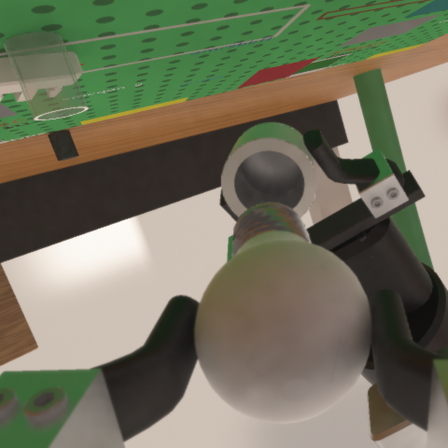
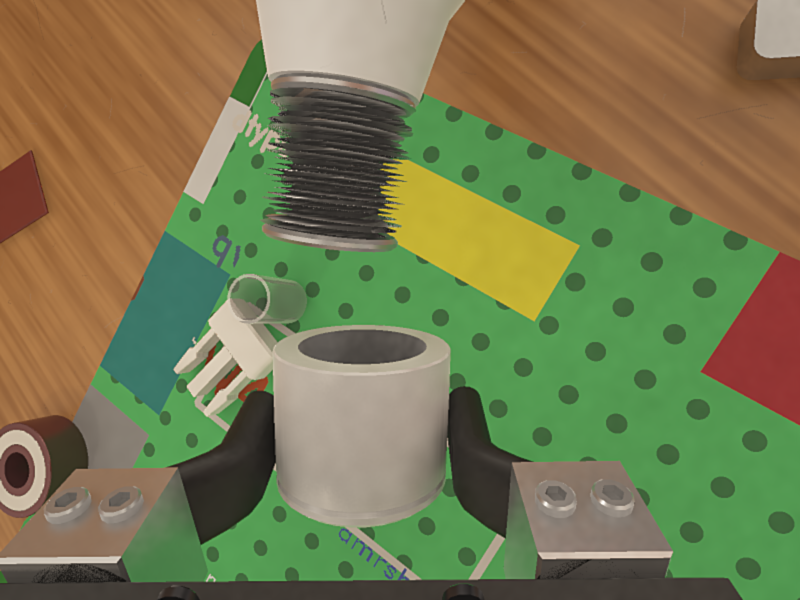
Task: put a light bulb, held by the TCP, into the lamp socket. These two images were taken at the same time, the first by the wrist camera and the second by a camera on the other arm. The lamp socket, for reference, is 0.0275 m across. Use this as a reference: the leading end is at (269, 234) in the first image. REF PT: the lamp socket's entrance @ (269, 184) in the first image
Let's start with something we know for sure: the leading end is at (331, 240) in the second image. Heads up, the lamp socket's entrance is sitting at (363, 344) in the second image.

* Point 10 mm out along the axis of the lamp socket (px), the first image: (268, 193)
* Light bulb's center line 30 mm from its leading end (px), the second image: (348, 67)
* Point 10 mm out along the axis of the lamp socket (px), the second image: (363, 298)
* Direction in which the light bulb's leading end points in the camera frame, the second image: [-0.13, 0.97, 0.23]
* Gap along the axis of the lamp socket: 23 mm
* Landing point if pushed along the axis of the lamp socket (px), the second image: (331, 356)
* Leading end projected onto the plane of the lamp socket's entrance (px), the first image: (272, 209)
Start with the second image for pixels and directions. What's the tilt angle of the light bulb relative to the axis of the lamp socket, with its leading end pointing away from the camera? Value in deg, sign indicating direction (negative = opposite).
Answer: 4
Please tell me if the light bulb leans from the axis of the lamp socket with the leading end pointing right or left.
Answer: Left
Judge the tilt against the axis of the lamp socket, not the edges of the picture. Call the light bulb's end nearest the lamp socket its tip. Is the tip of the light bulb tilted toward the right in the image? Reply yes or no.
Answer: no
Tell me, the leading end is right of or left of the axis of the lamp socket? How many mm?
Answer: Left, 6 mm
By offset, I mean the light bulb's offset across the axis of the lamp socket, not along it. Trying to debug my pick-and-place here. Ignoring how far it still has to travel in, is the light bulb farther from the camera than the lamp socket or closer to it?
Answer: Closer
